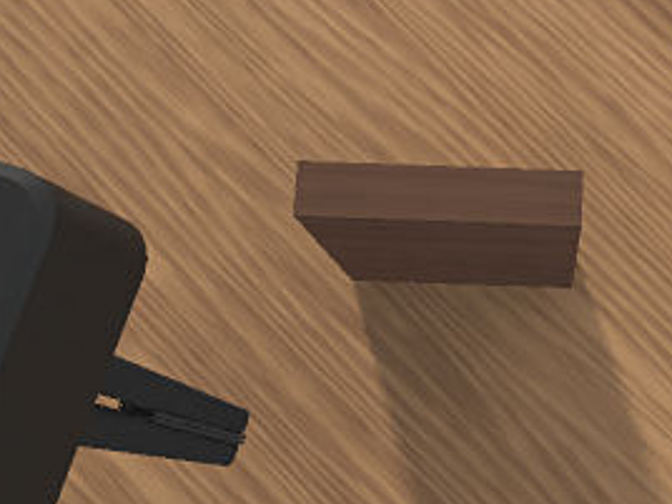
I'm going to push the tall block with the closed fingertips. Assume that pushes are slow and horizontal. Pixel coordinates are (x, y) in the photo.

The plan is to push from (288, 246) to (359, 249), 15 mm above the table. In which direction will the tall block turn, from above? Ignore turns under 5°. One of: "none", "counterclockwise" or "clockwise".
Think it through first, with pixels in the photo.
In the photo, it goes mostly right.
The center of mass is at (452, 232). Projected to the push's height, it's at (459, 253).
The push's line passes through the center of mass.
Pushing right, through the center of mass, slides it with almost no turn.
Answer: none
